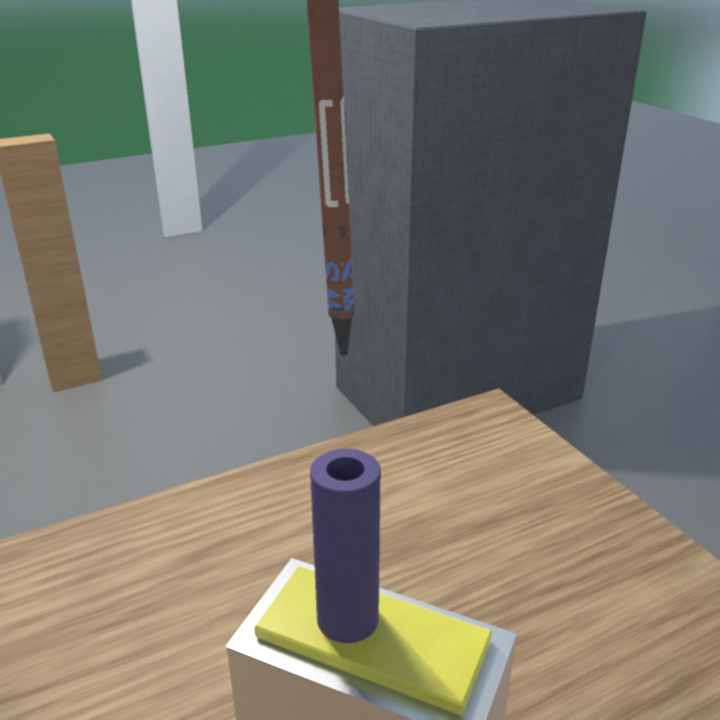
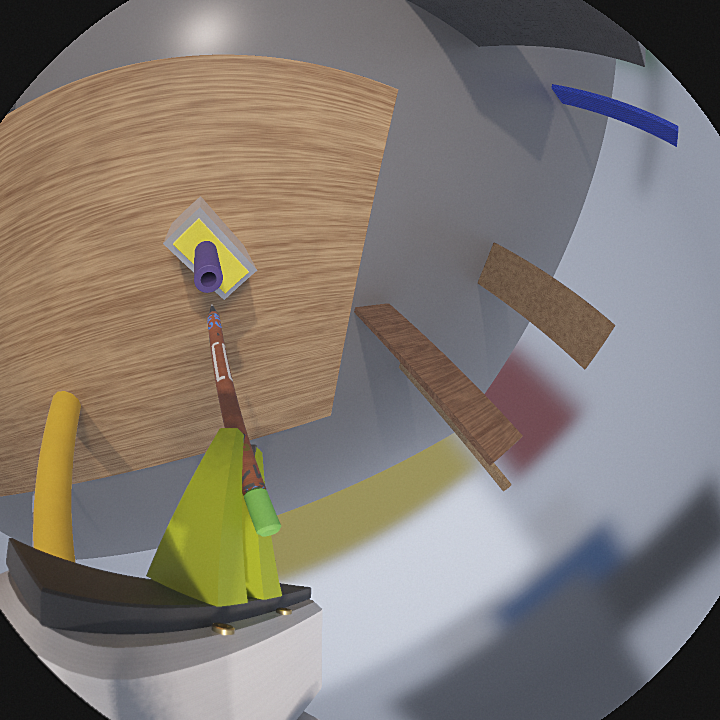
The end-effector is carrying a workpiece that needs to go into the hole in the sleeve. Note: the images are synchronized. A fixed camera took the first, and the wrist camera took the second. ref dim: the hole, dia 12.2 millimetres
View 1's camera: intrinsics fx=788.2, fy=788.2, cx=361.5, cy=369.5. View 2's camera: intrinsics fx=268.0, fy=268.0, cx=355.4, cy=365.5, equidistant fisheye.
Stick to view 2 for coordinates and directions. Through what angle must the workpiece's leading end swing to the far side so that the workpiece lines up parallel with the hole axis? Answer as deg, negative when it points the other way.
-2.8
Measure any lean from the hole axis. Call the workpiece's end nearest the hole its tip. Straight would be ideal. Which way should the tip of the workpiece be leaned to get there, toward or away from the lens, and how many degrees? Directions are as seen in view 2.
Toward the lens, 2.8°
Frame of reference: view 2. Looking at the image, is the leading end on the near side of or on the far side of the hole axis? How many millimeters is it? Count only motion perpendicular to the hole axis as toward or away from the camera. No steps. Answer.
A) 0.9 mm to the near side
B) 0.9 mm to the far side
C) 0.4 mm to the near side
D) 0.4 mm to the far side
B
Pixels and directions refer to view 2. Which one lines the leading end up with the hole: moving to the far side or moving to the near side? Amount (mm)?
near side, 0.9 mm
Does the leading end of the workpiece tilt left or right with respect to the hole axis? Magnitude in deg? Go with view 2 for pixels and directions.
right, 1.1°
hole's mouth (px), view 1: [345, 468]
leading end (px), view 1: [344, 366]
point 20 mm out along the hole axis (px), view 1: [344, 415]
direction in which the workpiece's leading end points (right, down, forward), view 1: [0.04, 0.88, 0.48]
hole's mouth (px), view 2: [208, 279]
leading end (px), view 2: [211, 304]
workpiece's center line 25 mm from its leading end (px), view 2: [214, 324]
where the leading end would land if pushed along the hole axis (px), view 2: [208, 280]
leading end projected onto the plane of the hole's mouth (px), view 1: [346, 470]
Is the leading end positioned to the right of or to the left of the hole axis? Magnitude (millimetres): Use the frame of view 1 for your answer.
right, 0.3 mm
